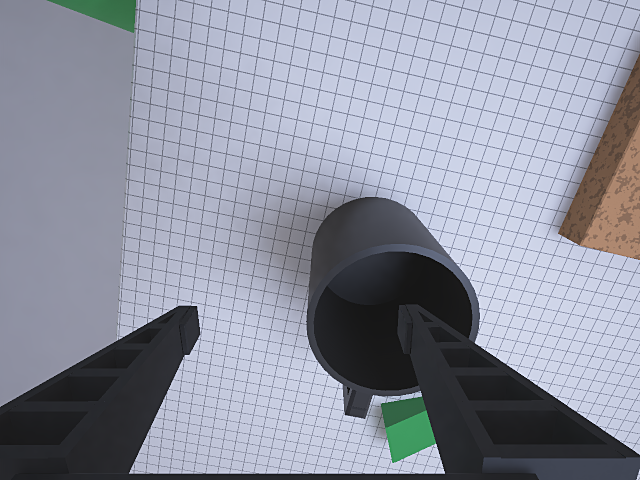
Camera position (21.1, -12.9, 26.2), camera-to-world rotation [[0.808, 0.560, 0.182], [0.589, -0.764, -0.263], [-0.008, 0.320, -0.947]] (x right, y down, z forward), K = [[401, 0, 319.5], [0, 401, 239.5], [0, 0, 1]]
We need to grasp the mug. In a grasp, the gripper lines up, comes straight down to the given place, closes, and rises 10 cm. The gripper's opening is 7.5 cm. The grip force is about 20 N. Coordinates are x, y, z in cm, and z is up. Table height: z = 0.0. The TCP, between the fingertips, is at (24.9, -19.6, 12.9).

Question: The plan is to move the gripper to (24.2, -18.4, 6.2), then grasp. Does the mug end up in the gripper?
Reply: No
